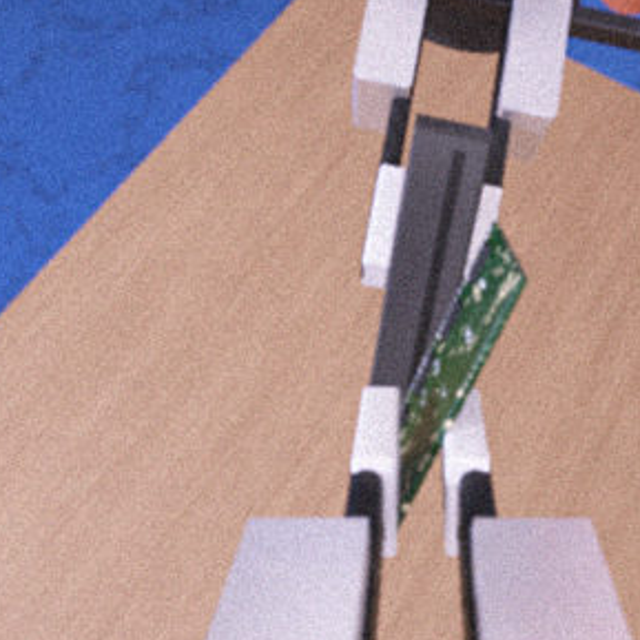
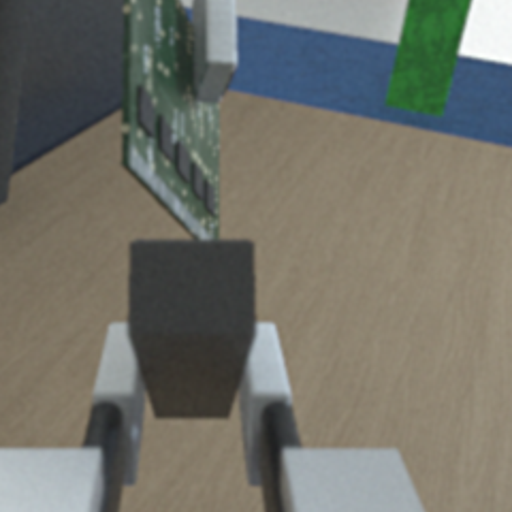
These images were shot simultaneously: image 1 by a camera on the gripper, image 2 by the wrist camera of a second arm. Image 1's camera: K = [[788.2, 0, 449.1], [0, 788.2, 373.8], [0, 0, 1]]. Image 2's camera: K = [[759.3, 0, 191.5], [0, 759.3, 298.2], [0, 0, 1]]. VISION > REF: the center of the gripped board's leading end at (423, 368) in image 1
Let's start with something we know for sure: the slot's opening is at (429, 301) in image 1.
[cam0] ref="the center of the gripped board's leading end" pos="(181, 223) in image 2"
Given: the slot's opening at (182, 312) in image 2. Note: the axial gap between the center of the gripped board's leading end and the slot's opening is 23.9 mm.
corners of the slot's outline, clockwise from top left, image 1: (453, 150), (465, 153), (408, 428), (398, 427)
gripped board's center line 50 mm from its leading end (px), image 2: (181, 26)

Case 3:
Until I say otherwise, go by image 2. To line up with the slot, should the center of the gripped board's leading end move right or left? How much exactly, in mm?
right, 0.3 mm
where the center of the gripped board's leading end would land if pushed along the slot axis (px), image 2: (180, 322)

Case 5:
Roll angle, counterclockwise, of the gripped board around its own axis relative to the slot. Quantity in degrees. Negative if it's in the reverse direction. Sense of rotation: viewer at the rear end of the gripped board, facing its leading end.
-14.3
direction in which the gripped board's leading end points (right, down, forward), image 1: [-0.03, -0.35, 0.94]

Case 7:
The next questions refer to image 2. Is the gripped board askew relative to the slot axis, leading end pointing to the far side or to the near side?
far side

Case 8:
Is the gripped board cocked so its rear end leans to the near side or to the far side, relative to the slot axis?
near side

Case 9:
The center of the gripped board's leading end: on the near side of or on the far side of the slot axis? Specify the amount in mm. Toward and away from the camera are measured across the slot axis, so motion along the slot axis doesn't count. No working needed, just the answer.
far side, 8.1 mm
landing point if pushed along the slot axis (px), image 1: (425, 329)
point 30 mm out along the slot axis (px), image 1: (427, 349)

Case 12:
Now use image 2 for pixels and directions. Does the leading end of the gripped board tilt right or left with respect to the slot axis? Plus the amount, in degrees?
right, 0.1 degrees

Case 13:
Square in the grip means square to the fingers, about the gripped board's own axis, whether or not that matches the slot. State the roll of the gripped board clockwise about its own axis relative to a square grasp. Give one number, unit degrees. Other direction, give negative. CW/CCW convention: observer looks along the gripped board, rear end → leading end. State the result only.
24.6
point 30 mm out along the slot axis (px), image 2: (182, 184)
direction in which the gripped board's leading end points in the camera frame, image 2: [0.00, 0.98, -0.18]
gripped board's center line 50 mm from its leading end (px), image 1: (422, 462)
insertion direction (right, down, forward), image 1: [-0.01, -0.45, 0.89]

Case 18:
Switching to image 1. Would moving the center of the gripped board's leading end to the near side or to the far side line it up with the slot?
near side

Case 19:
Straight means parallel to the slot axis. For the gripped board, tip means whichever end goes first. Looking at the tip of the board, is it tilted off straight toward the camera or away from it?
Away

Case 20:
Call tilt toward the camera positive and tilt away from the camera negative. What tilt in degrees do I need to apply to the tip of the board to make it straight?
+6.5°

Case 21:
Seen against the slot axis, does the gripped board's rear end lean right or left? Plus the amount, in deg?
right, 1.0 degrees
